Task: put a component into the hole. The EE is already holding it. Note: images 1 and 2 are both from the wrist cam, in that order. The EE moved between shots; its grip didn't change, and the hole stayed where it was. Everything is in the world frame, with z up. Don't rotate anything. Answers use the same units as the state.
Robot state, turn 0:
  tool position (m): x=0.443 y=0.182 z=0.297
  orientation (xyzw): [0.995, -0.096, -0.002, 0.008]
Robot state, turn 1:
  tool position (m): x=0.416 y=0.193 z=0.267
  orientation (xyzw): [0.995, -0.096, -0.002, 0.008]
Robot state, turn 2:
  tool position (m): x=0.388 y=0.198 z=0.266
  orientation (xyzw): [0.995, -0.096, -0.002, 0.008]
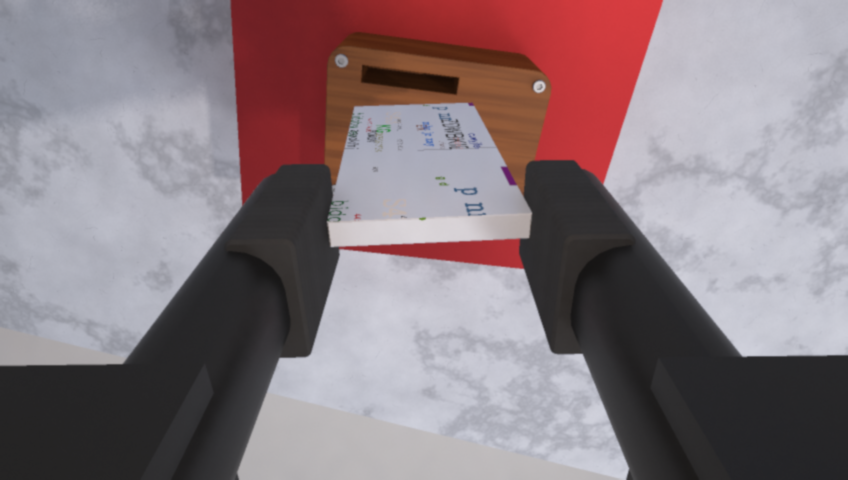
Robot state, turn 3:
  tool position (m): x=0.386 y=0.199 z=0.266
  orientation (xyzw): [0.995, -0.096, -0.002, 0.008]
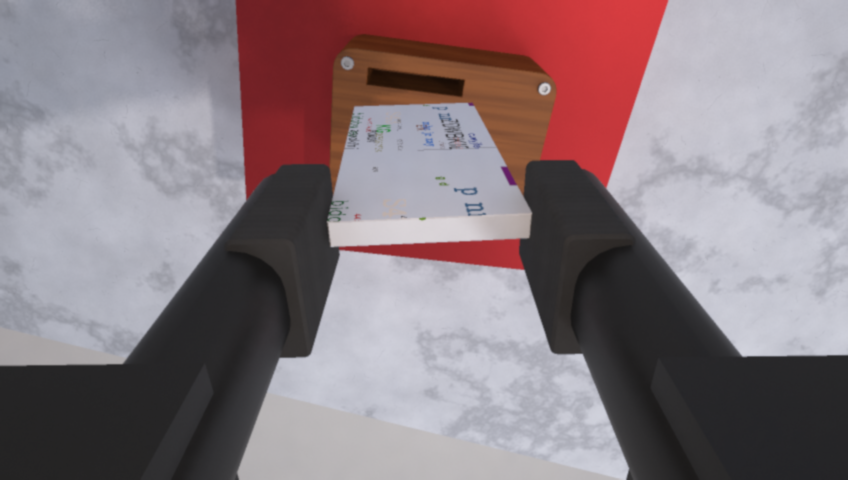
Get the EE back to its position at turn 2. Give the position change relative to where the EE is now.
x=0.002 y=-0.001 z=0.000
